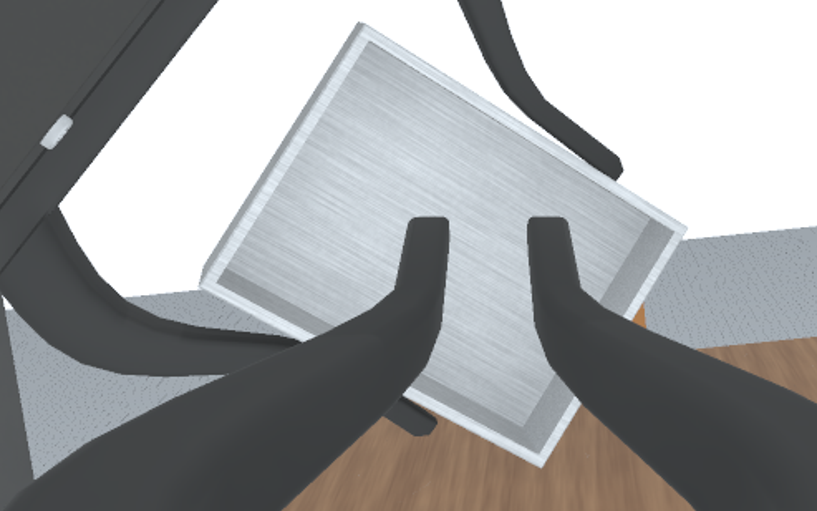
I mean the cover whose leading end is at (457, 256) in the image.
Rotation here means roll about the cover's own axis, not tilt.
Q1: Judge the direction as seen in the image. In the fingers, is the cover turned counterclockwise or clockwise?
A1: Counterclockwise
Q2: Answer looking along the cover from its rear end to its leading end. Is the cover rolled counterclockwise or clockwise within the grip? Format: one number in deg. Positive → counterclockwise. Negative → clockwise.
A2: -5
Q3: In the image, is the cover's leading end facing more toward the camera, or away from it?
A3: Toward
